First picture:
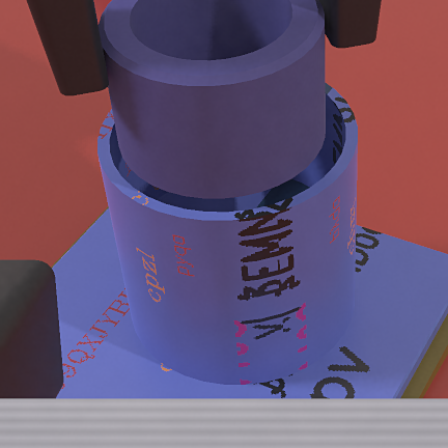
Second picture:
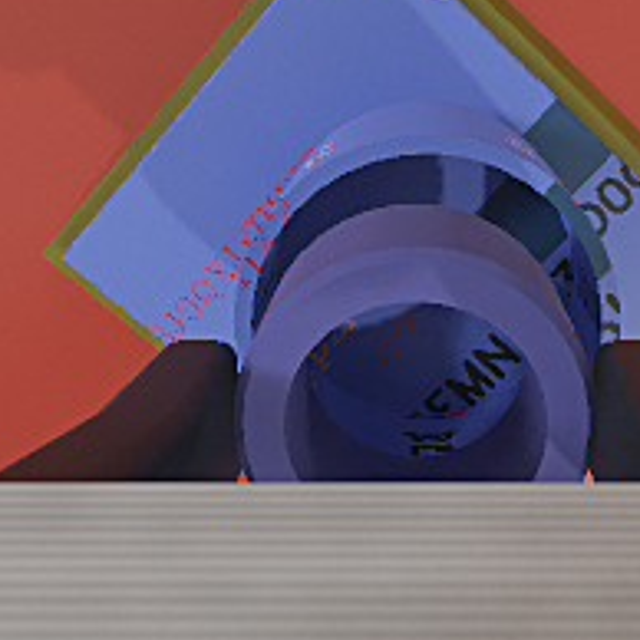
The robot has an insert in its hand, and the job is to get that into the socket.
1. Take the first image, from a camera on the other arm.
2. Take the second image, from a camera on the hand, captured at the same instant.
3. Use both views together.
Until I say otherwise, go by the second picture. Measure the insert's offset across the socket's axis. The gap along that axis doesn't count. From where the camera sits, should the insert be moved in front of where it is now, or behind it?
in front
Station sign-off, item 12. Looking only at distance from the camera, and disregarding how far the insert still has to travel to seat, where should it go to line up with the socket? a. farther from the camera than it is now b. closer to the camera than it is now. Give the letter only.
b
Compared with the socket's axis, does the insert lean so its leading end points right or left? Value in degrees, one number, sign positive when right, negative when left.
0
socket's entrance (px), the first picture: [228, 133]
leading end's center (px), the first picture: [222, 130]
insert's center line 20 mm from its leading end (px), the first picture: [212, 24]
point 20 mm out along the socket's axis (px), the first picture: [218, 29]
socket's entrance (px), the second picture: [426, 330]
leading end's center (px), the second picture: [415, 355]
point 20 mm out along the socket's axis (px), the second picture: [429, 390]
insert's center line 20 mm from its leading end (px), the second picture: [415, 421]
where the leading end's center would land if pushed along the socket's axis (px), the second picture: [415, 348]
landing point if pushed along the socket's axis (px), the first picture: [223, 142]
